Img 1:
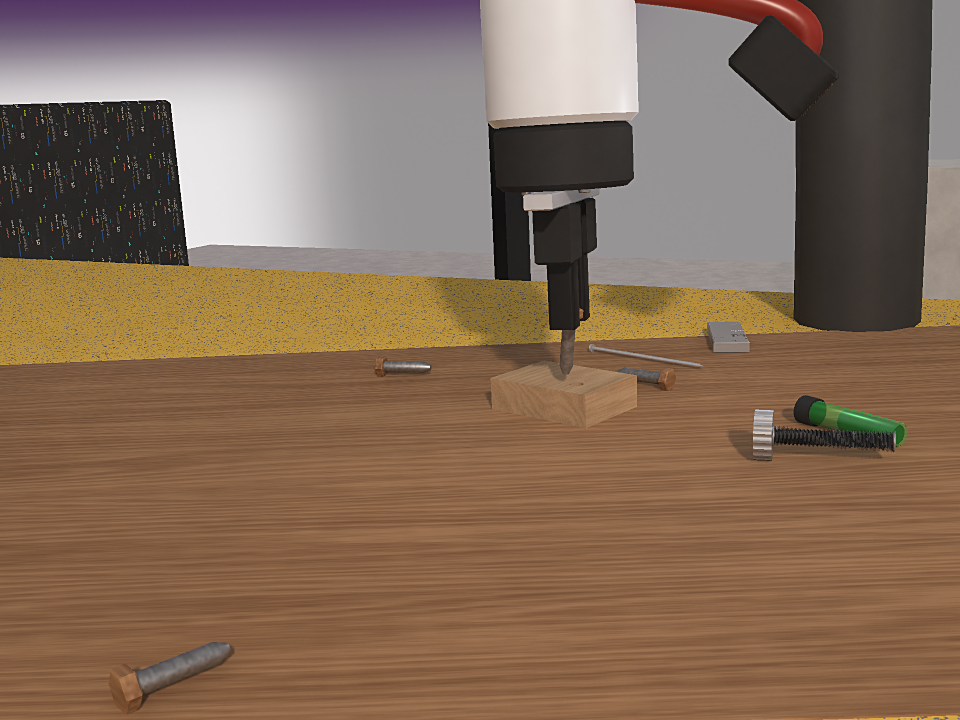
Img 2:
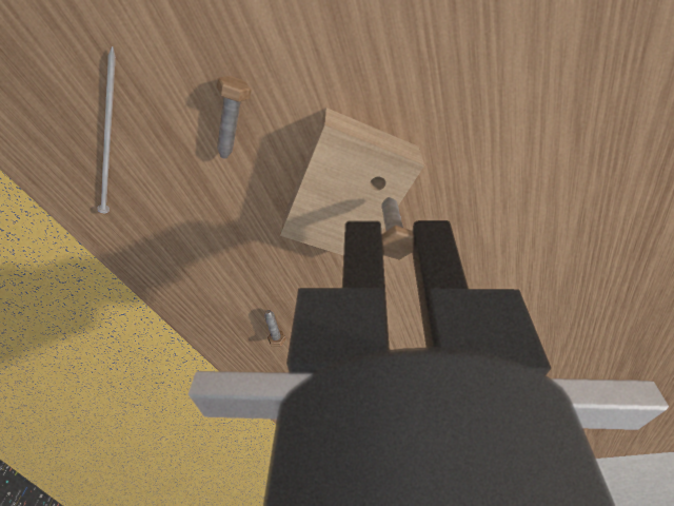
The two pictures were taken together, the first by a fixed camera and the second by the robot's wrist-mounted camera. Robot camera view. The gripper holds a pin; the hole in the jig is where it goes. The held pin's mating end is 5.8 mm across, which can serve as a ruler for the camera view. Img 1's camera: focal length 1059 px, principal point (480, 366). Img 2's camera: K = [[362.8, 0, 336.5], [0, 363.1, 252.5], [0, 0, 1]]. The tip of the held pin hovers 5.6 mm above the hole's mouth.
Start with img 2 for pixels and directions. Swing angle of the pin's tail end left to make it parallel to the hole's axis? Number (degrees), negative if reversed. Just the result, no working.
1
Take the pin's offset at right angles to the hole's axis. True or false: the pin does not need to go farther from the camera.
True
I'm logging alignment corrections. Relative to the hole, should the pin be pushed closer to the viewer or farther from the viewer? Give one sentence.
It should be pushed closer to the viewer.
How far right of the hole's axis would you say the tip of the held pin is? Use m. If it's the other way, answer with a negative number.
0.0031
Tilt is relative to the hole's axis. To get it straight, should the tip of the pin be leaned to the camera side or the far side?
Lean it 5° to the camera side.
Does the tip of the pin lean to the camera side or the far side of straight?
It leans to the far side, by 5°.
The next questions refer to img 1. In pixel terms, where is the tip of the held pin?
(565, 373)
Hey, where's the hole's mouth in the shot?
(576, 384)
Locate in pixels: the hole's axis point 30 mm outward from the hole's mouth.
(574, 317)
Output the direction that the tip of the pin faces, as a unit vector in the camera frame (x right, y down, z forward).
[-0.04, 0.96, 0.27]
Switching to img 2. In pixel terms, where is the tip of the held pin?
(388, 200)
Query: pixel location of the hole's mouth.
(377, 183)
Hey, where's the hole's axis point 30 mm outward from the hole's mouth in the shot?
(384, 234)
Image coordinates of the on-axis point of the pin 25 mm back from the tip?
(396, 239)
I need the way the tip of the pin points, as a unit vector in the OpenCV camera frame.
[0.01, -0.61, 0.79]
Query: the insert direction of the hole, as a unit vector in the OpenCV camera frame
[0.01, -0.68, 0.73]
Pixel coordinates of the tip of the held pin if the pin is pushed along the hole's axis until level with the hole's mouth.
(387, 192)
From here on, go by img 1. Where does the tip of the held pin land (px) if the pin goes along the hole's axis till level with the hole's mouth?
(566, 386)
